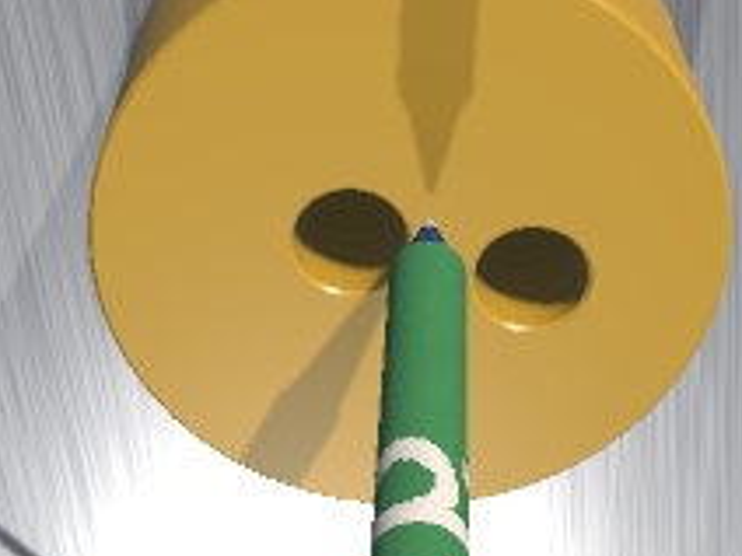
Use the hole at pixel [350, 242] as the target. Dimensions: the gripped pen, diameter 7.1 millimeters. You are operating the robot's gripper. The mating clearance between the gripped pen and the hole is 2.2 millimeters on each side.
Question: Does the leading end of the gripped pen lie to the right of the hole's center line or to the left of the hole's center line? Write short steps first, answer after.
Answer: Leading end at (429, 222), hole at (350, 242)
Gap along the axis ≈ 2.1 mm
Pushed straight in, it lands at (428, 212)
Its miss has a component of 78.9 px to the right
Scale that way ≈ 10.13 px/mm
Offset = 78.9 / 10.13 = 7.8 mm
Answer: Right
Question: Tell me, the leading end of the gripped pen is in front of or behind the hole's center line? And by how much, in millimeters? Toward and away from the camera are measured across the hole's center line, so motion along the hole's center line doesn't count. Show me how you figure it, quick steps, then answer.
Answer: Leading end at (429, 222), hole at (350, 242)
Gap along the axis ≈ 2.1 mm
Pushed straight in, it lands at (428, 212)
Its miss has a component of 30.0 px toward the viewer
Scale that way ≈ 8.86 px/mm
Offset = 30.0 / 8.86 = 3.4 mm
Answer: 3.4 mm in front
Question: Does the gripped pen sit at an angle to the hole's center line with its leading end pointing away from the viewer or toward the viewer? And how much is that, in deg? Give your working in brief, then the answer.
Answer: If it were straight, the gripped pen would be seen about 29° from end-on
It's seen about 29° from end-on
Its rear end leans 29 - 29 = 0°
Answer: 0°
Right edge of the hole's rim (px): (408, 242)
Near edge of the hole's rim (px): (349, 191)
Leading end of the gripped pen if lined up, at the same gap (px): (349, 252)
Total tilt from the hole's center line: 2°
